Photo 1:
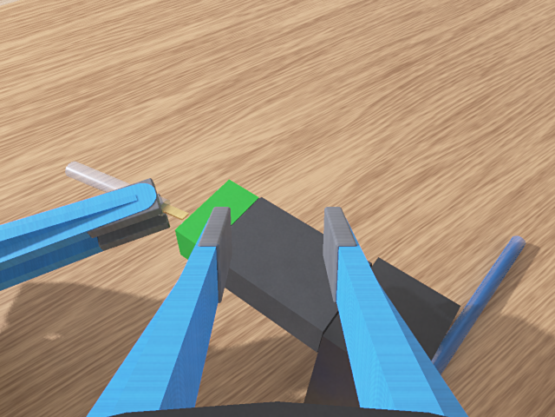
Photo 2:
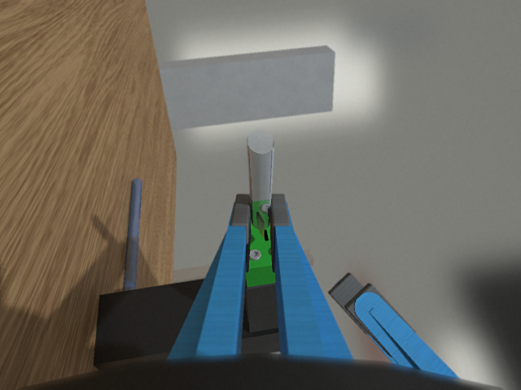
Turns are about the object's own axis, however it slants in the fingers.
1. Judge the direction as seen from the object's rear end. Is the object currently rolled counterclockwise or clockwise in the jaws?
Counterclockwise
